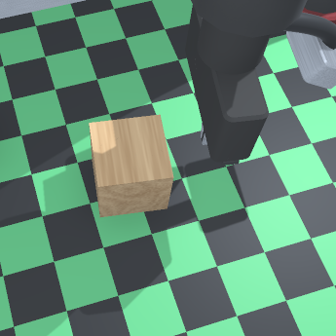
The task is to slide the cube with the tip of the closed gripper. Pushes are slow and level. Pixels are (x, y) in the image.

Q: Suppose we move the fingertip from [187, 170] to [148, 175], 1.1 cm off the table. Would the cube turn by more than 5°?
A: No.
